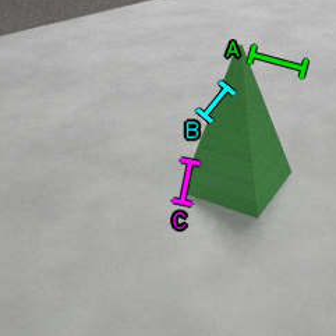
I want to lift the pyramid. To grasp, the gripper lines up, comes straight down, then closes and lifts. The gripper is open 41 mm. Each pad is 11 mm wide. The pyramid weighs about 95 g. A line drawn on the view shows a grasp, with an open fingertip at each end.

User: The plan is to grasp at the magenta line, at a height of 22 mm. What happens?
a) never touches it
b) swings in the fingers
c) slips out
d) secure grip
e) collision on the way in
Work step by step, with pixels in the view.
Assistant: Open fingertips: (182, 202) and (190, 161)
Way in: a finger hits the pyramid at (198, 144).
Answer: e
